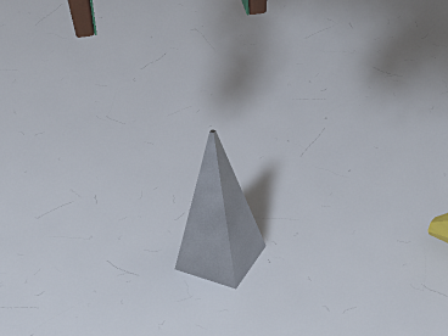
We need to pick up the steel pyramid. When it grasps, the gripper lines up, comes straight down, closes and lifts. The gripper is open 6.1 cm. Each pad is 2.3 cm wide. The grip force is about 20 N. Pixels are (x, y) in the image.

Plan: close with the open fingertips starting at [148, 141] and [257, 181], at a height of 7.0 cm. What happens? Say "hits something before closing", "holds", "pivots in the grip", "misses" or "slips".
holds
